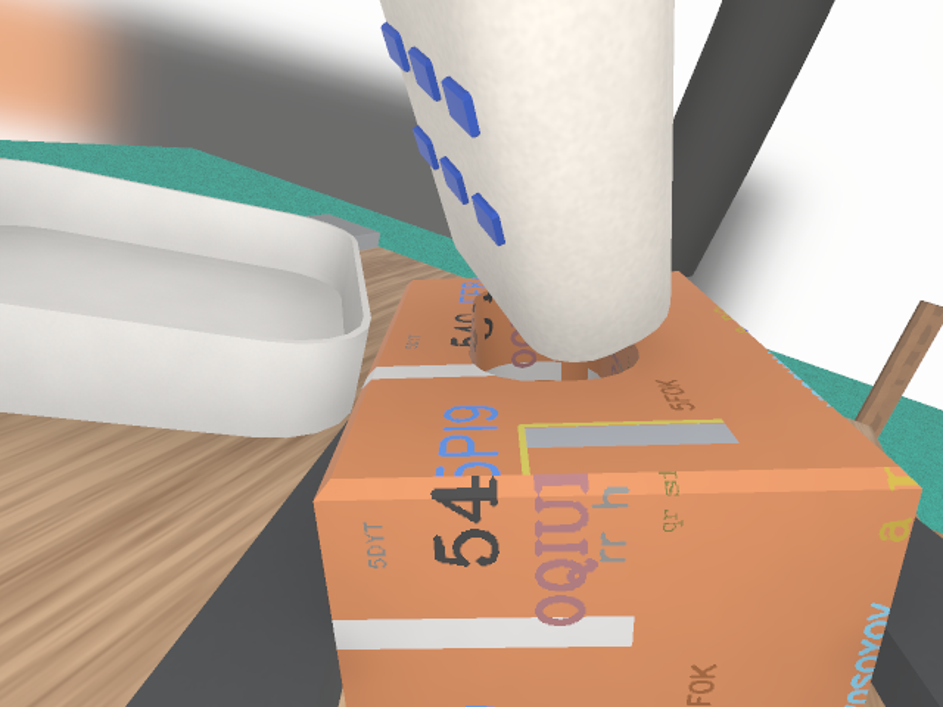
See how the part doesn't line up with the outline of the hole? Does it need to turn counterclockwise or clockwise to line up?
clockwise
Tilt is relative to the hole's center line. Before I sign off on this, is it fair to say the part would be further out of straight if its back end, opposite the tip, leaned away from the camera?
No
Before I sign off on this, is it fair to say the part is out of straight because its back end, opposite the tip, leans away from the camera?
No
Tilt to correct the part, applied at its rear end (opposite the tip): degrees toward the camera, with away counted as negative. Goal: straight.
-26°
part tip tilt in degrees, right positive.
8
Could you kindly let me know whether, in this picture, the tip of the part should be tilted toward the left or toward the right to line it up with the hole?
The tip should be tilted toward the left.
